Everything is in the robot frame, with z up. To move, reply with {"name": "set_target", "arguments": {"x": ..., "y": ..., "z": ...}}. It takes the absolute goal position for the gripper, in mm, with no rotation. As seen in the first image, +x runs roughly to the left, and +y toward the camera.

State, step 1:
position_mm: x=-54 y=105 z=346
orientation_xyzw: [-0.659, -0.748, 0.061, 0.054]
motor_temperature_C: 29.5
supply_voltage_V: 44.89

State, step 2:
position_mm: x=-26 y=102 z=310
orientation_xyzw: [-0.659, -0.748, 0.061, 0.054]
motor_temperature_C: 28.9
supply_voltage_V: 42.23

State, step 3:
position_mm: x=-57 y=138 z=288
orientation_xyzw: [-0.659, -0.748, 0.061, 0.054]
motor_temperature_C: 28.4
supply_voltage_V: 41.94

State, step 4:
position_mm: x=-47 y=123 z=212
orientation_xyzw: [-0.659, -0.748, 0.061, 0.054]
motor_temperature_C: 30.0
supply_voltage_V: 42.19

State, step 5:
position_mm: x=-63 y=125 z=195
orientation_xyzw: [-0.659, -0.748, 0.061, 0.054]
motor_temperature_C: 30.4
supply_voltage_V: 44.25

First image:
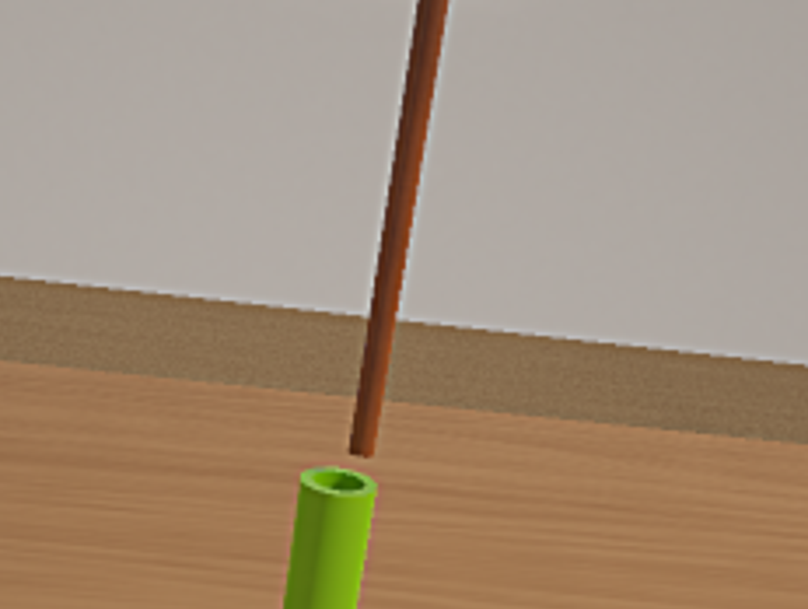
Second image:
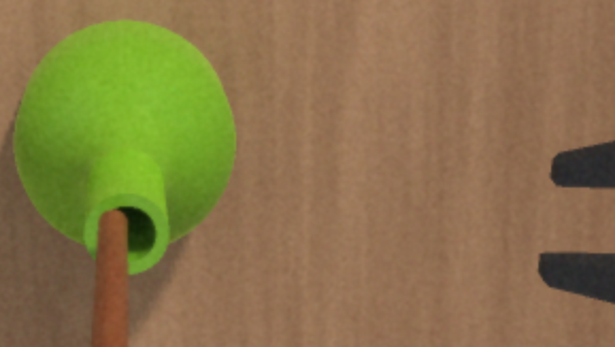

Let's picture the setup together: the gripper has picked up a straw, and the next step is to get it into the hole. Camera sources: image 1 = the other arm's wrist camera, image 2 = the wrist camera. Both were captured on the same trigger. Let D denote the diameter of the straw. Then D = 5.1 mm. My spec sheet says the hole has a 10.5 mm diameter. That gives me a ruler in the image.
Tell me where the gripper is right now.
x=-63 y=125 z=195
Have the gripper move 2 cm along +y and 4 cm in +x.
{"name": "set_target", "arguments": {"x": -23, "y": 145, "z": 195}}
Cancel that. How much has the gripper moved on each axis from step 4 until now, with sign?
x=-16 y=2 z=-17
